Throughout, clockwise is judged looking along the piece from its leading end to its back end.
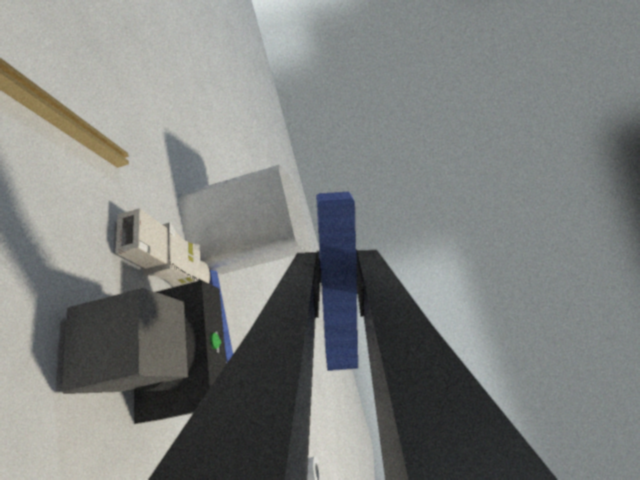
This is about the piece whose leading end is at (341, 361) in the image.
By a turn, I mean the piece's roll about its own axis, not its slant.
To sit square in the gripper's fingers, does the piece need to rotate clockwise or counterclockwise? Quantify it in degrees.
4.5 degrees counterclockwise

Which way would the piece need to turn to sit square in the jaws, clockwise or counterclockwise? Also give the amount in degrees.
4.5 degrees counterclockwise
